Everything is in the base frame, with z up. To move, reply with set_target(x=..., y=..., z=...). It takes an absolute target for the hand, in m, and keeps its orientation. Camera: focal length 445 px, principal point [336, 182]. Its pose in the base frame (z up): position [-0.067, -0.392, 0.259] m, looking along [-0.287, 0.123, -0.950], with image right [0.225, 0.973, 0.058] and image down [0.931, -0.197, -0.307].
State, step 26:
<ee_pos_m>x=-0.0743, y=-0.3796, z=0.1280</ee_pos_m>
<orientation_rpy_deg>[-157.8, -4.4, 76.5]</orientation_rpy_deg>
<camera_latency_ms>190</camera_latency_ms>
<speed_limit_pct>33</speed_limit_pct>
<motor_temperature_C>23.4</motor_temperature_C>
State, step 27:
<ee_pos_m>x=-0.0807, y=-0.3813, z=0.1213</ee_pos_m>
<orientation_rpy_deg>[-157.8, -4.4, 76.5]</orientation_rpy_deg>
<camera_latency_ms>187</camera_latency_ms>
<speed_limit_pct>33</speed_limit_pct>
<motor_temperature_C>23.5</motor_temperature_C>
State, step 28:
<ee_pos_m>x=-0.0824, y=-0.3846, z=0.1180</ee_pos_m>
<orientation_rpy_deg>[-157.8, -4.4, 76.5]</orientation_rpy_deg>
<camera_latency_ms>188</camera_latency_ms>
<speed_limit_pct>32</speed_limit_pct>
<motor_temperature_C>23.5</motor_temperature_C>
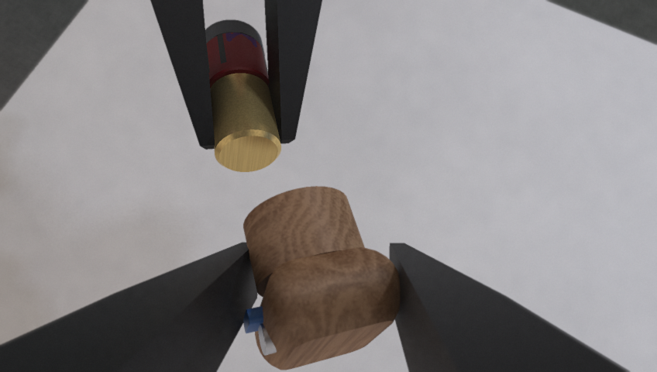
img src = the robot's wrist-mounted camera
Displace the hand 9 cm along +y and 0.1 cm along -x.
set_target(x=-0.0834, y=-0.2946, z=0.1180)
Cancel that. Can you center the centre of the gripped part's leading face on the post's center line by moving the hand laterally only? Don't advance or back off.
set_target(x=-0.0841, y=-0.3954, z=0.1240)
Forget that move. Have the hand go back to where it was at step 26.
set_target(x=-0.0743, y=-0.3796, z=0.1280)
